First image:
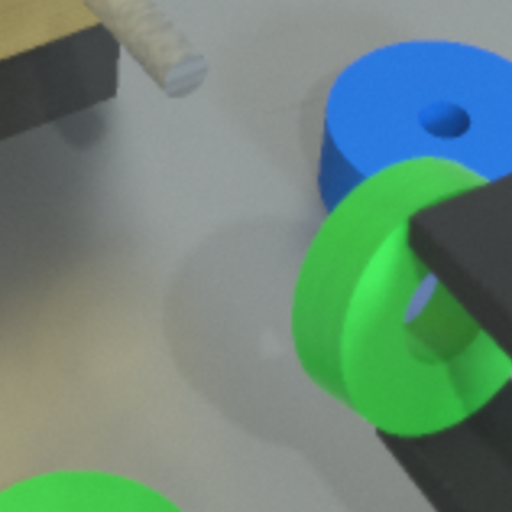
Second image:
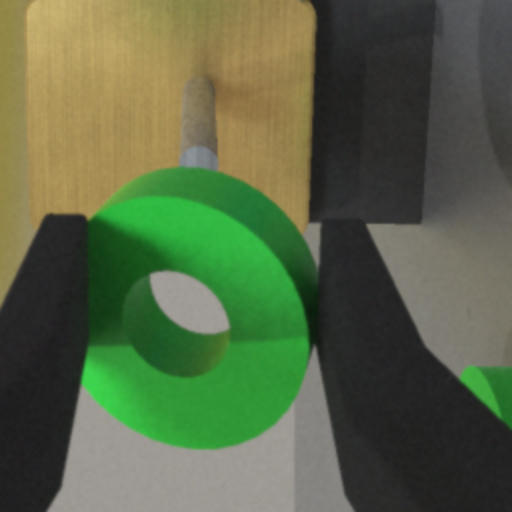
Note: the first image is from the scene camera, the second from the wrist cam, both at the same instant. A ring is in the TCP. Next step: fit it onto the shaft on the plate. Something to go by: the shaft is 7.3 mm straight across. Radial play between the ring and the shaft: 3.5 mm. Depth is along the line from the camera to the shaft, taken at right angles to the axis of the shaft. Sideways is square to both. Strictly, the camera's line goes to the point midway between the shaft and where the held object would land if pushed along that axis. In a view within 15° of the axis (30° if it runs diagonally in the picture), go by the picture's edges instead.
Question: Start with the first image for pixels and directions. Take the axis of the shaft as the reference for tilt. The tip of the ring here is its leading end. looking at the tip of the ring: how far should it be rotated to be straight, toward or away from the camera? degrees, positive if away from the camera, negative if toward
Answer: -13°
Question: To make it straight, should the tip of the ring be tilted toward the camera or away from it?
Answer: The tip should be tilted 13° toward the camera.
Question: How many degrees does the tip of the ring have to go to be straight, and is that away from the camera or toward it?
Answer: 13°, toward the camera
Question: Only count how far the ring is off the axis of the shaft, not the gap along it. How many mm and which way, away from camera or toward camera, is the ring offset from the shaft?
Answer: 1.8 mm away from the camera.
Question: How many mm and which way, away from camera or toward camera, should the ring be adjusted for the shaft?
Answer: 1.8 mm toward the camera.
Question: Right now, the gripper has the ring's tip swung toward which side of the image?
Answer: Left
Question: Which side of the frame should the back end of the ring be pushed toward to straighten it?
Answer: Left
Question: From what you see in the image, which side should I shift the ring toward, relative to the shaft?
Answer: The left
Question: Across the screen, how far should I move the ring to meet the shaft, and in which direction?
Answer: 2.5 mm to the left
